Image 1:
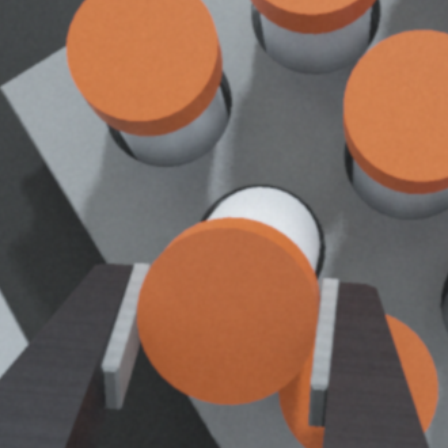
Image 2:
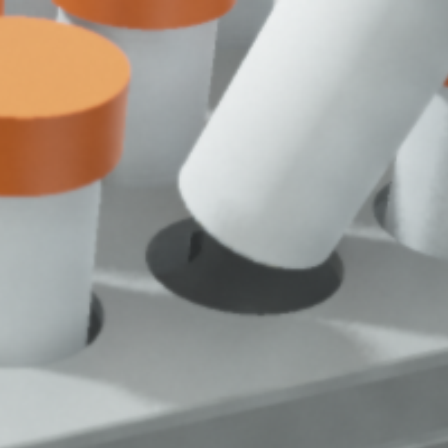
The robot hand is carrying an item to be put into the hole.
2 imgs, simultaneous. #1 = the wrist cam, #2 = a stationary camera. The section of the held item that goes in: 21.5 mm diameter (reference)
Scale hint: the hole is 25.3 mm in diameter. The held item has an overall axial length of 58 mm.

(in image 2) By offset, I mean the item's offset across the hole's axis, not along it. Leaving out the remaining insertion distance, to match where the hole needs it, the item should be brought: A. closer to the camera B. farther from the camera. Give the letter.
A
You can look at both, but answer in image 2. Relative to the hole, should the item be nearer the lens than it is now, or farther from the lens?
Nearer
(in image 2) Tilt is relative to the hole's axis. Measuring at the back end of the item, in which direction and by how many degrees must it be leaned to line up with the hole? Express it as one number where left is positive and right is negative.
+20.8°
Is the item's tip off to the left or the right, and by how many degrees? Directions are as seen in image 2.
The left, 20.8°
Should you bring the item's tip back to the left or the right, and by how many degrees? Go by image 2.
The right, 20.8°
